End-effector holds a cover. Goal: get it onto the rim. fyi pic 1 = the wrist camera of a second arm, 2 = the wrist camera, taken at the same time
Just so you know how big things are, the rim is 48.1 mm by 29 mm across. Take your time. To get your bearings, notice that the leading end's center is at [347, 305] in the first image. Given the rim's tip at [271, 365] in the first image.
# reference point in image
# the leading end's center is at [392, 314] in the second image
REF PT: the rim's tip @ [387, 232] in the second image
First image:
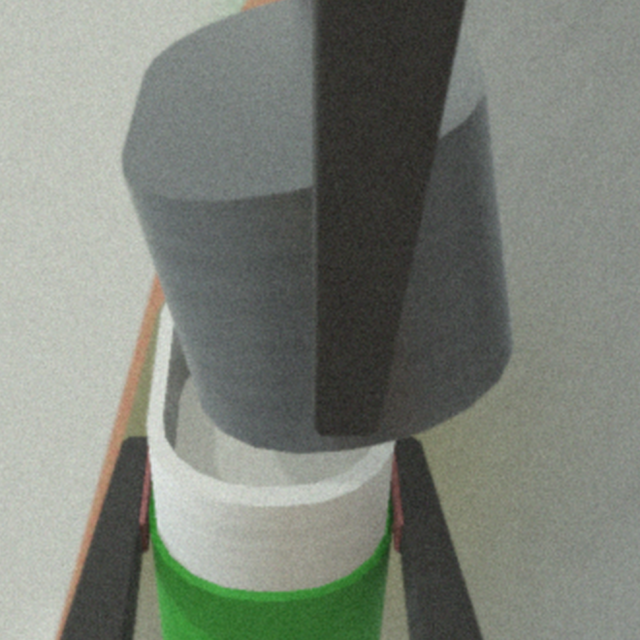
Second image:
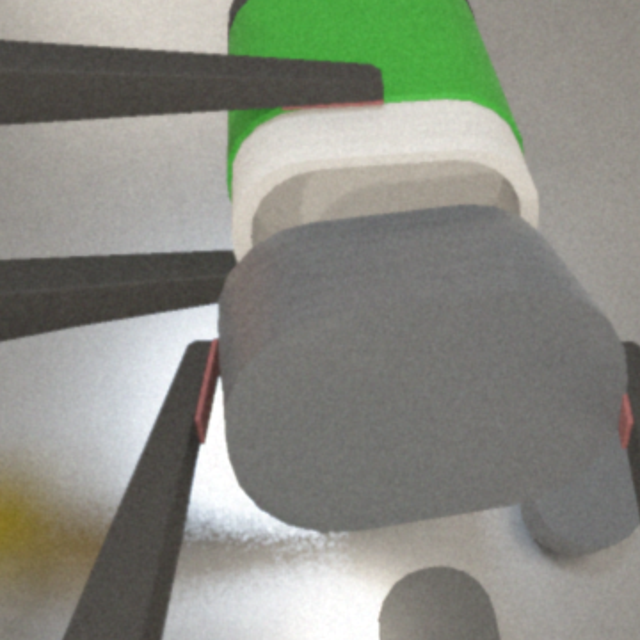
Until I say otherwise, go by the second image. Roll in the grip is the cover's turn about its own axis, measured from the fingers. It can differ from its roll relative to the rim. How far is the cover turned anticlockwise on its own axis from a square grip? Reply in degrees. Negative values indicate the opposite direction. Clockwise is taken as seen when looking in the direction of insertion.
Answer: +2
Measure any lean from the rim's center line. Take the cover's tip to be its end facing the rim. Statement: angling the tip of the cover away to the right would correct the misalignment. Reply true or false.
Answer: true
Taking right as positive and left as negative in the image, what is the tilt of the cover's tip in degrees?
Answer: -6°
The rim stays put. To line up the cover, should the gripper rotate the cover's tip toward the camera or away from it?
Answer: Rotate the tip 12° toward the camera.
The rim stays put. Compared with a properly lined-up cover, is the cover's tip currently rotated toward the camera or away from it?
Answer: The tip is rotated 12° away from the camera.
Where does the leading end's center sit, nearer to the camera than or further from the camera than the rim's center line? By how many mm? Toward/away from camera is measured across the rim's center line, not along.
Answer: Further, 9 mm
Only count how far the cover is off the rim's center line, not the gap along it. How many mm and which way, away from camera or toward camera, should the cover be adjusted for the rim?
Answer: 9 mm toward the camera.
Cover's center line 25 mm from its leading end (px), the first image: [302, 103]
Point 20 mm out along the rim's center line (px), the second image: [403, 319]
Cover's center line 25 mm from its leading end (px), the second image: [426, 404]
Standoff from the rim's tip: 9 mm
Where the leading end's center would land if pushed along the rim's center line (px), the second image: [385, 276]
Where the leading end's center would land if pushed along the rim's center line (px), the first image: [343, 367]
